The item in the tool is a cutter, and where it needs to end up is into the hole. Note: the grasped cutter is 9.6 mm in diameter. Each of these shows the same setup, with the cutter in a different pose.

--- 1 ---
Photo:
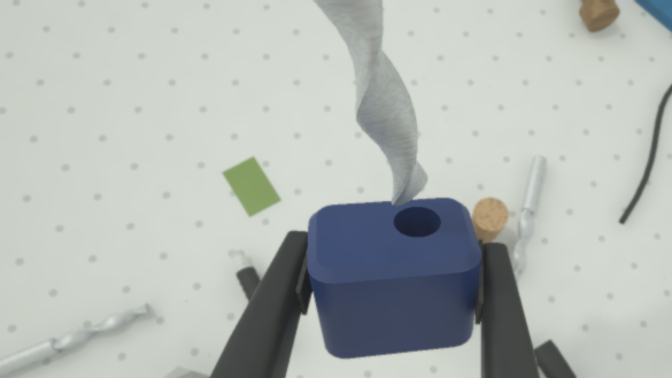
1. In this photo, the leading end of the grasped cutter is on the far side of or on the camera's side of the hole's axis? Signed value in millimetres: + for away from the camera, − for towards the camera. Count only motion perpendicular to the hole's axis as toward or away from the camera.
-0.5

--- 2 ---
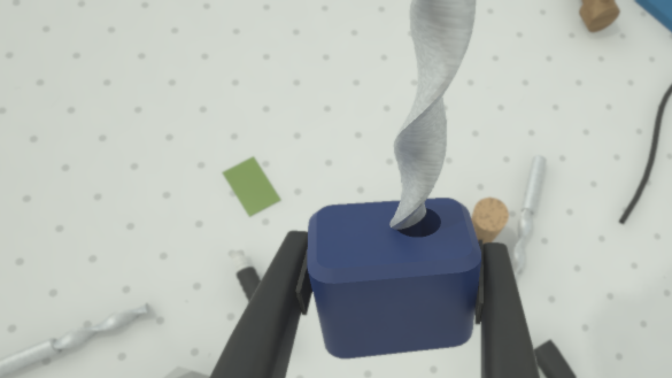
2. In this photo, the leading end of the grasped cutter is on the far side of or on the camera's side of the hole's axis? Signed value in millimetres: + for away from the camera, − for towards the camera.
0.1

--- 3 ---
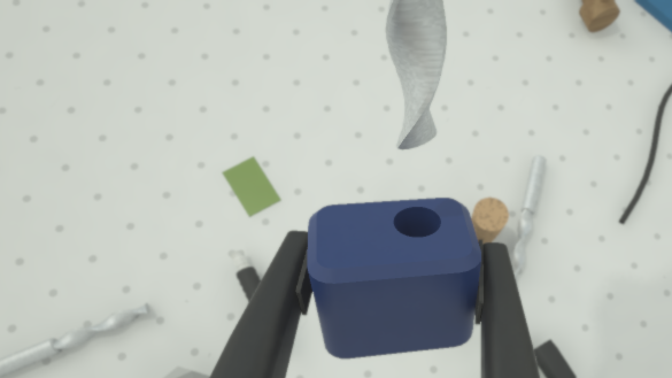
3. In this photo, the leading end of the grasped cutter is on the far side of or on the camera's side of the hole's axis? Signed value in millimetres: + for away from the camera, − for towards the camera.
0.0

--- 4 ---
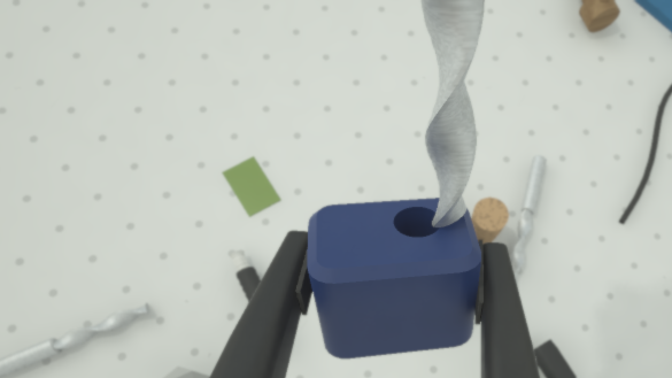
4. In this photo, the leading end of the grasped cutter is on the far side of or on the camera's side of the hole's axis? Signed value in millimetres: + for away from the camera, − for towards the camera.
1.1

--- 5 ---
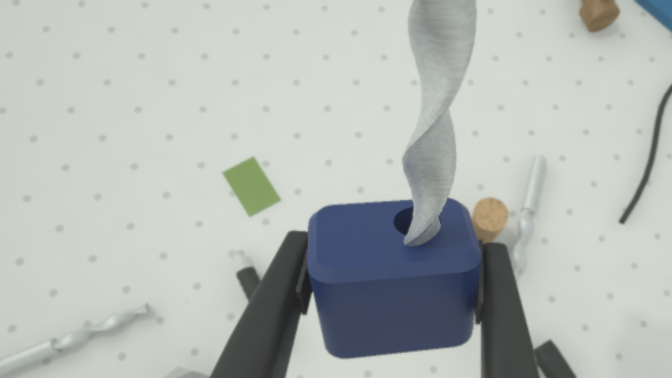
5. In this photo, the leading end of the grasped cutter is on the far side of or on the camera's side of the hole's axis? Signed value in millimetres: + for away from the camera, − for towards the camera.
-4.7

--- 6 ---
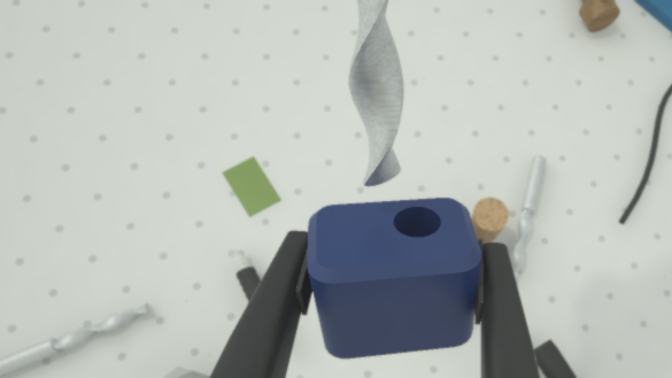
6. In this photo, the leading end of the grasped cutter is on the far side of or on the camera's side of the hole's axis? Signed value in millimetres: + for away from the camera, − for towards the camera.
4.5

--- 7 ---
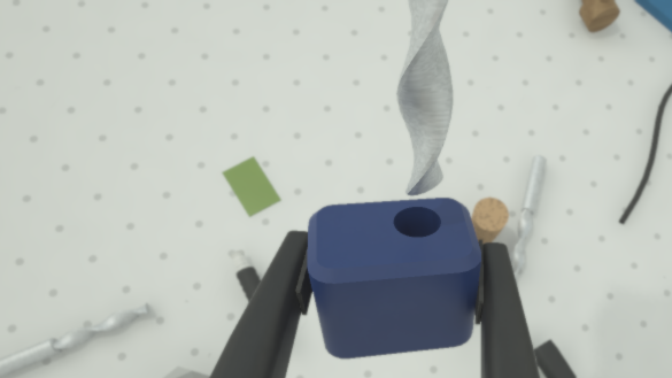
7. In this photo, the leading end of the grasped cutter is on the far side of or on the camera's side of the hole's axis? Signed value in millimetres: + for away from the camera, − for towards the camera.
-0.1

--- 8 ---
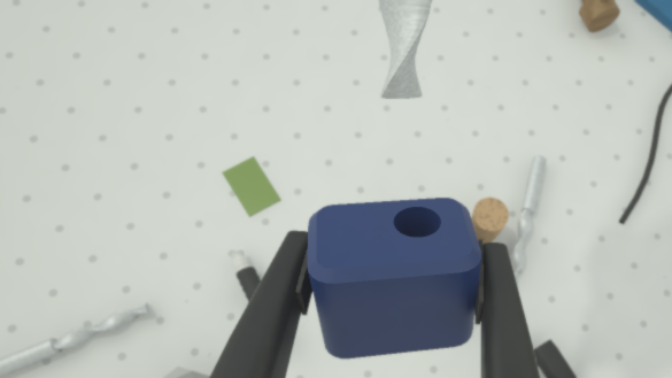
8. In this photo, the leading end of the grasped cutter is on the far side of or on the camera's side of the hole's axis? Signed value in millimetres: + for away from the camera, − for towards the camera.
3.6
